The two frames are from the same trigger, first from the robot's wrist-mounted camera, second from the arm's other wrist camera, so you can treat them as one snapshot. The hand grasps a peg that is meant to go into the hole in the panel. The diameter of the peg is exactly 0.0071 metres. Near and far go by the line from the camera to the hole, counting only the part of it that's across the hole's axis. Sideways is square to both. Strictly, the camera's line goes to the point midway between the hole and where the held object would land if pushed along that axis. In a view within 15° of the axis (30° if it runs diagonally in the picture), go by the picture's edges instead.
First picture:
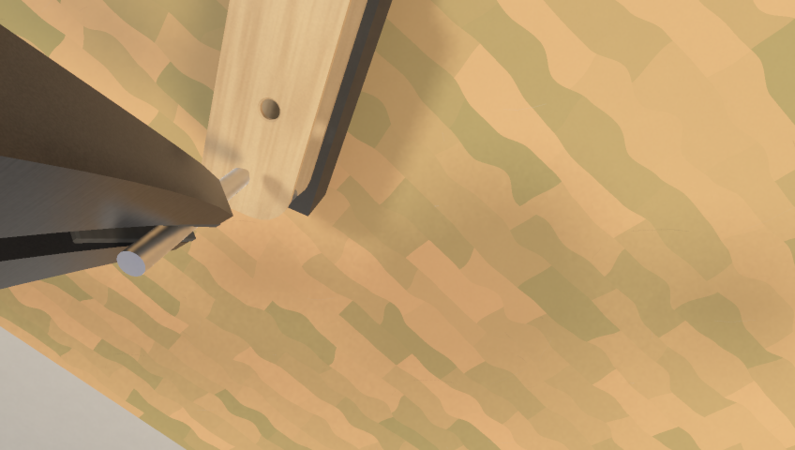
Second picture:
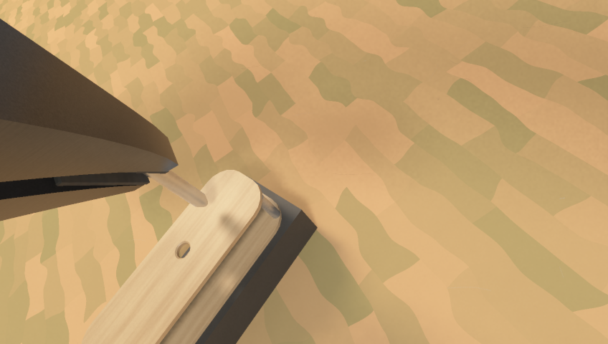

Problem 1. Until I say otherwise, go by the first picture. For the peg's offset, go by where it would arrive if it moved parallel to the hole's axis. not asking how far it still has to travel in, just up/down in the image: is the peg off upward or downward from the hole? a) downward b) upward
a
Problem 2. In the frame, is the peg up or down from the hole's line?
It's down from the line in the frame.
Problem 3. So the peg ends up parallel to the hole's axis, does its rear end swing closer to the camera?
no
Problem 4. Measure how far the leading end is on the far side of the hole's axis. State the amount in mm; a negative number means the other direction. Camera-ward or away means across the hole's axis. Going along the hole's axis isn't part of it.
19
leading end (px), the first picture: [245, 173]
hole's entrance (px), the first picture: [269, 110]
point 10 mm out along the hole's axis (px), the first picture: [256, 116]
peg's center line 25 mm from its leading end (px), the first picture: [211, 200]
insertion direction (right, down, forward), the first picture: [0.17, -0.45, 0.88]
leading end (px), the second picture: [205, 203]
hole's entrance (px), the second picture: [182, 249]
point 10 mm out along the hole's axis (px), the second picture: [168, 243]
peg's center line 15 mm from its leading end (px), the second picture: [183, 189]
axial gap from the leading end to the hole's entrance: 8 mm
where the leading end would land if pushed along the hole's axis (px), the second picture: [214, 210]
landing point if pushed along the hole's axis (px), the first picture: [254, 166]
